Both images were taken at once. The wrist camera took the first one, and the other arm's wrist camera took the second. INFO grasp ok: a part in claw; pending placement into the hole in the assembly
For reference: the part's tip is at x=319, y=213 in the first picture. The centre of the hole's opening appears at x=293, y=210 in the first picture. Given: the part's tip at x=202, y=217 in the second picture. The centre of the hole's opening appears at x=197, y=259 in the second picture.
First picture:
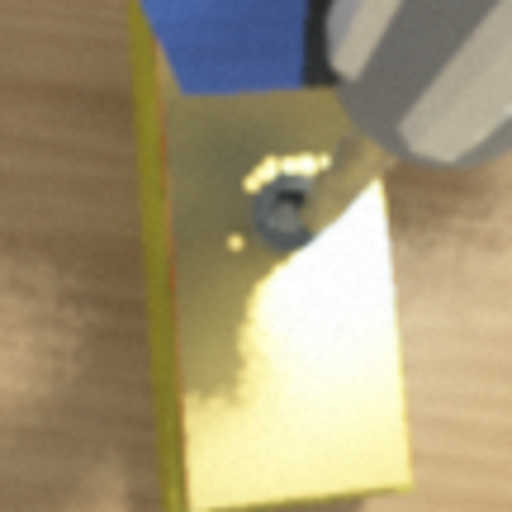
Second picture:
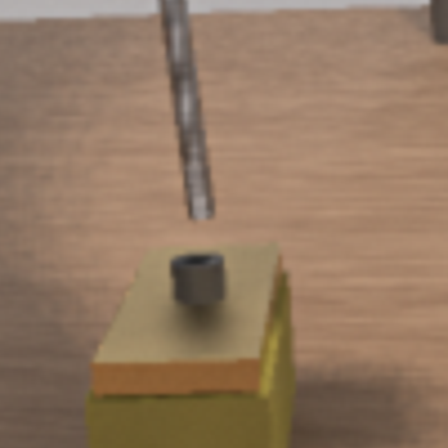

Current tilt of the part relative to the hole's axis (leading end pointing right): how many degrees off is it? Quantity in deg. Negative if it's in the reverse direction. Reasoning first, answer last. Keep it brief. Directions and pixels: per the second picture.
Leading end at x=202, y=217
30 mm back along its center line: x=179, y=50
If it were straight, that would be at x=190, y=49
The difference has a component of 10.5 px left
At about 5.78 px/mm, that's 10.5 / 5.78 = 1.8 mm
Its back end leans asin(1.8 / 30) = 3° that way, so its leading end points right
So: 3
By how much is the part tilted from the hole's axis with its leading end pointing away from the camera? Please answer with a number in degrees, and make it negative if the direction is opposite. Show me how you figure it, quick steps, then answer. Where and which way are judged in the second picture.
If it were straight, the part would be seen about 76° from end-on
It's seen about 76° from end-on
Its back end leans 76 - 76 = 0°
So: 0
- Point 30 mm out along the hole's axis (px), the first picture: x=336, y=171
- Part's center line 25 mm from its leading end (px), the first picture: x=344, y=180
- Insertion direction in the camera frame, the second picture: [0.08, 0.98, 0.19]
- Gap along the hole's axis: 8.2 mm
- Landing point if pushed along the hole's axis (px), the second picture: x=205, y=261
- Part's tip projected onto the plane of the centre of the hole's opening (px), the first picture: x=308, y=222
